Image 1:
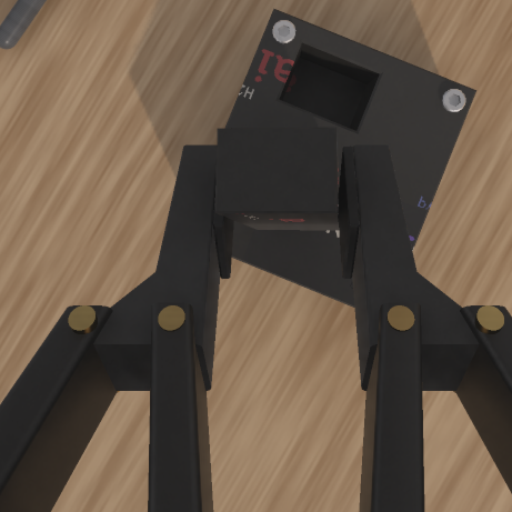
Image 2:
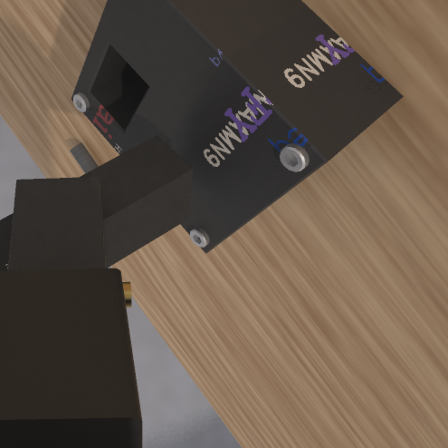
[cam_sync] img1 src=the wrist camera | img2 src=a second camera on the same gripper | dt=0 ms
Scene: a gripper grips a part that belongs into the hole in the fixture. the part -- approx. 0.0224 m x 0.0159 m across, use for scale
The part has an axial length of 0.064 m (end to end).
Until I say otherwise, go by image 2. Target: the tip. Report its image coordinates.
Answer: (173, 177)

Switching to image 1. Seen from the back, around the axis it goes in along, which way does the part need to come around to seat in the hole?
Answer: Clockwise

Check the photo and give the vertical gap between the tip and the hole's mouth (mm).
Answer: 8.5

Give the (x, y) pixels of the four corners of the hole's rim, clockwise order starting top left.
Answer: (302, 42), (380, 73), (356, 131), (278, 99)

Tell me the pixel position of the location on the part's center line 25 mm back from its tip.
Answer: (291, 191)

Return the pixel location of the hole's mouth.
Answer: (329, 86)

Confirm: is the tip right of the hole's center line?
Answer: no

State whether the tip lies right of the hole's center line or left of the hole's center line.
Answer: left

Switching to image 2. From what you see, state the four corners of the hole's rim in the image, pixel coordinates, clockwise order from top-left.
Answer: (108, 44), (147, 87), (122, 131), (88, 92)

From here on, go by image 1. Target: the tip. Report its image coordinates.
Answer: (298, 201)

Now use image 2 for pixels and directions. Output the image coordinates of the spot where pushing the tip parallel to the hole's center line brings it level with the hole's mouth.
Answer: (193, 163)

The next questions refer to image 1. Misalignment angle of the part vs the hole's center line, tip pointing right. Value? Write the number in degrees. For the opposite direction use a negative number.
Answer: 5

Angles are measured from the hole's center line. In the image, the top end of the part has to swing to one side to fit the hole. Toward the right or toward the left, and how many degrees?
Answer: Toward the right, 5°

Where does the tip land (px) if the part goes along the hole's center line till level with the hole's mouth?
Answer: (298, 199)

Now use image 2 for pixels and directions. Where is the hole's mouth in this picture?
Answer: (116, 90)

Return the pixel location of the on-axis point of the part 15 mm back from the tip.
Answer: (131, 202)

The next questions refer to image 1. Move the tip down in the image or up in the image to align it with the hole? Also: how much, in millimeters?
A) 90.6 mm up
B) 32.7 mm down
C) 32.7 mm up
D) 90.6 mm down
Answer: C

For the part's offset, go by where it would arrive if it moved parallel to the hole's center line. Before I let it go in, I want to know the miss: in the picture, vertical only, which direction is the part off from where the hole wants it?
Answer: Down

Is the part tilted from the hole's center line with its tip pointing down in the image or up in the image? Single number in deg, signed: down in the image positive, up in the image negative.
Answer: 10

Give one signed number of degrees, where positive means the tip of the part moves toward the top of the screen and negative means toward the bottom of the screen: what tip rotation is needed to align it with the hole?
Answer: 10
